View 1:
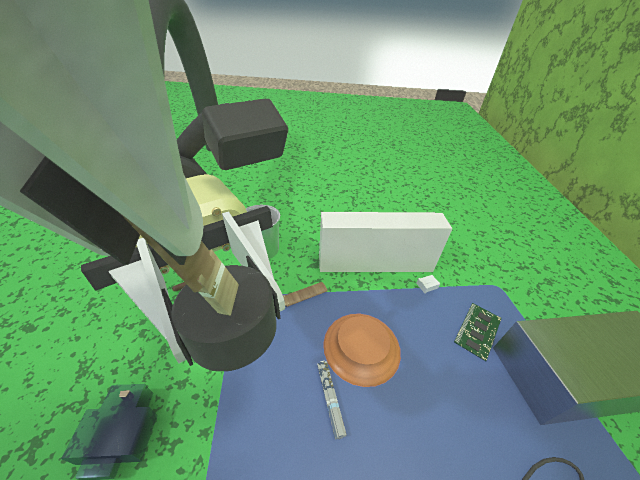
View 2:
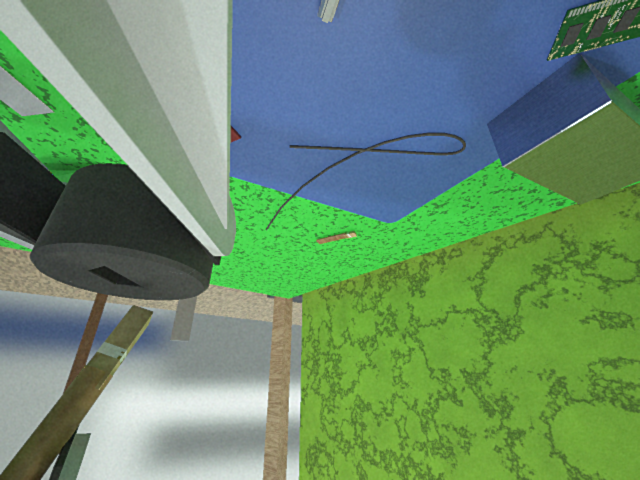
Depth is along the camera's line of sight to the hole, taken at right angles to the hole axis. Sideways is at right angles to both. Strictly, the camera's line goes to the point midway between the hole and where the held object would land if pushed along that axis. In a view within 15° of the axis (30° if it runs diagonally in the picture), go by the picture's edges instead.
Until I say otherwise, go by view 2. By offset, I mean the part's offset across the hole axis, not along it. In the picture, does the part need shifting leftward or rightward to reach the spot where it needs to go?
It needs shifting leftward.
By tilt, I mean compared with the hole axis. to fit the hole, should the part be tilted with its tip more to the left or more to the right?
left
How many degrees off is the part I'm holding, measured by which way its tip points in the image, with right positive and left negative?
20°
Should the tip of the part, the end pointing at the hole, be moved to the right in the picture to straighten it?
No
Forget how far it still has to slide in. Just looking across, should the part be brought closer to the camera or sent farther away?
closer
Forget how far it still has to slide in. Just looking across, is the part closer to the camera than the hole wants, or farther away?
farther away
